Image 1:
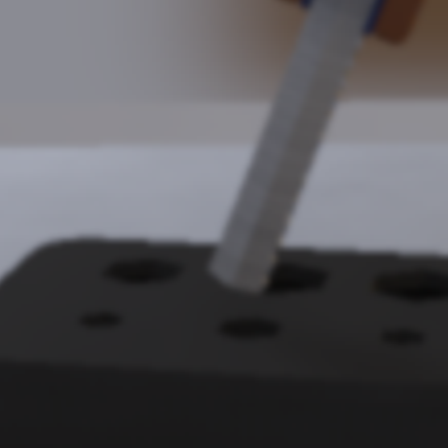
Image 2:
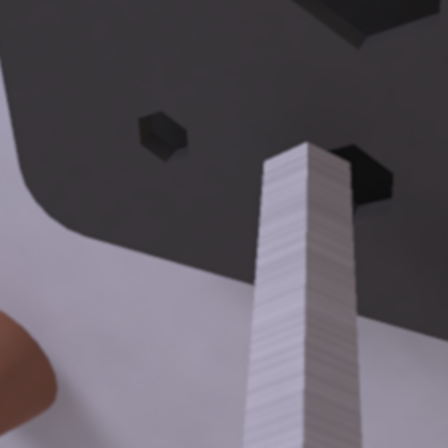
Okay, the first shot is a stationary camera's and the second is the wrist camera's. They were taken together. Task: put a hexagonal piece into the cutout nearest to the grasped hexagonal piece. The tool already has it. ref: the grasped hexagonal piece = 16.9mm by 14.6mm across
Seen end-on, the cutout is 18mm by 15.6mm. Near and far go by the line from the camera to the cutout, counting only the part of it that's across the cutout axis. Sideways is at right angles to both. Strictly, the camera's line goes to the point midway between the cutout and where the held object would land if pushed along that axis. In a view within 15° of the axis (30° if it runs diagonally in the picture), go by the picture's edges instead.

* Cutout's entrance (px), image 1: (249, 328)
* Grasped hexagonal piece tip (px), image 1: (235, 280)
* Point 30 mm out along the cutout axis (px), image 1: (249, 215)
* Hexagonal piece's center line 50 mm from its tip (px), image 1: (303, 107)
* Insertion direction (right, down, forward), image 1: [-0.01, 0.99, 0.16]
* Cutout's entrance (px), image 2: (352, 183)
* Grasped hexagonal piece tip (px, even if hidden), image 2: (306, 178)
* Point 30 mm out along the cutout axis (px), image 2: (291, 287)
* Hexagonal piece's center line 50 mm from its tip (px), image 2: (303, 404)
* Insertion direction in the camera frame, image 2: [0.38, -0.51, 0.77]
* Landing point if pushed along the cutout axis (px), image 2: (327, 146)
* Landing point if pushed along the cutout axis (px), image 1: (235, 318)
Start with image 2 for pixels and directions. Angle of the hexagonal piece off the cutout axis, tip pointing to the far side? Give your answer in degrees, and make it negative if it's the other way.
+9
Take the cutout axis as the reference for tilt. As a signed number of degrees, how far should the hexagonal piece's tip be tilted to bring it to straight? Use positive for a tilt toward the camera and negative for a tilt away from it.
+9°
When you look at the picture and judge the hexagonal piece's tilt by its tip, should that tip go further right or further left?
The tip should go further right.
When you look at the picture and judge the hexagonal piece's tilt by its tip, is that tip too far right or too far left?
The tip is too far left.
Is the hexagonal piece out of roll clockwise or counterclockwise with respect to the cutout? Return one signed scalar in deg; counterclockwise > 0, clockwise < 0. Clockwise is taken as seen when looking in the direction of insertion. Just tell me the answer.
0
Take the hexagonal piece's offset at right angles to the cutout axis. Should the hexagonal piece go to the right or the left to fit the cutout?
It should go to the right.
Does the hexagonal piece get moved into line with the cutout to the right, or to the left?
right
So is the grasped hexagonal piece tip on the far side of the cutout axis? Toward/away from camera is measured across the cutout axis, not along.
No
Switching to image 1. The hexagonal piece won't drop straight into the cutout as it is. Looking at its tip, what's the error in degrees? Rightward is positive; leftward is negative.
-20°
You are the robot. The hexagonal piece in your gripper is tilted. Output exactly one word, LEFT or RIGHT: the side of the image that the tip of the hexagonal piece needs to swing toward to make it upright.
RIGHT
